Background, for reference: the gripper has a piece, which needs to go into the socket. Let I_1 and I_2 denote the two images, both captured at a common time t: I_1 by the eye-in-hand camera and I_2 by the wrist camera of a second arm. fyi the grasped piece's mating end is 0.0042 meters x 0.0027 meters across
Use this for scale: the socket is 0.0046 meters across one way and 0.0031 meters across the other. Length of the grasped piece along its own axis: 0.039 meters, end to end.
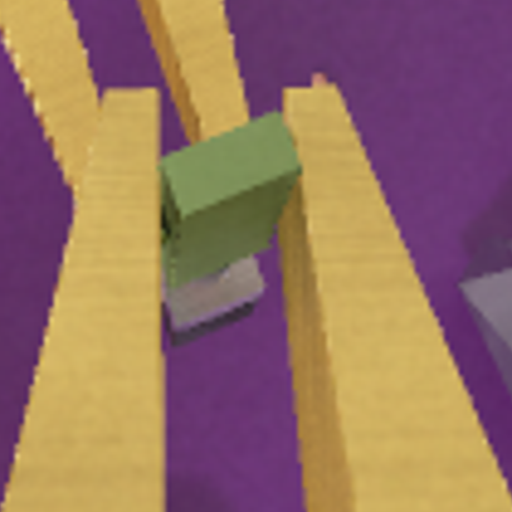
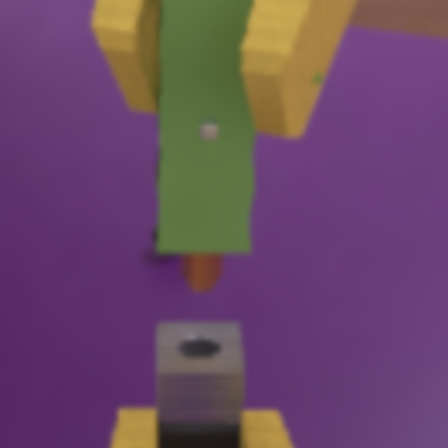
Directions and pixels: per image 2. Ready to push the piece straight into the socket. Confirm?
Yes. It's lined up and straight, so slide it straight in.
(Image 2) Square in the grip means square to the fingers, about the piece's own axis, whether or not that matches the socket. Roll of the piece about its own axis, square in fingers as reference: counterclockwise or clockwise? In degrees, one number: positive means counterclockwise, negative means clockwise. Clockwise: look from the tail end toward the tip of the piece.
20
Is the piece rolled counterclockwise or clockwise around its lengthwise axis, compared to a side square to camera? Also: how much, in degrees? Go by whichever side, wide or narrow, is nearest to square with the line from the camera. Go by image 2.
Hard to tell from this view: somewhere between 1° clockwise and 27° counterclockwise. I'd look again from closer, or from another side.
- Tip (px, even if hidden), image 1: (210, 253)
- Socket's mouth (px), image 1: (206, 265)
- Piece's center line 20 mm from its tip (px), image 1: (219, 214)
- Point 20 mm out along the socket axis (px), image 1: (214, 229)
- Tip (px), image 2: (201, 287)
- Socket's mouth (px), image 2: (199, 347)
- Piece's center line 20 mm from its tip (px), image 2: (206, 114)
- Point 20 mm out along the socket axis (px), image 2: (204, 185)
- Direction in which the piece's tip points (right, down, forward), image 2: [0.00, 0.91, 0.41]
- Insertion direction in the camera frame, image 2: [0.00, 0.91, 0.41]
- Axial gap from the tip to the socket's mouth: 7.7 mm
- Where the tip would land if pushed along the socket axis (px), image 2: (199, 346)
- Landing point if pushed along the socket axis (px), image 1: (207, 266)
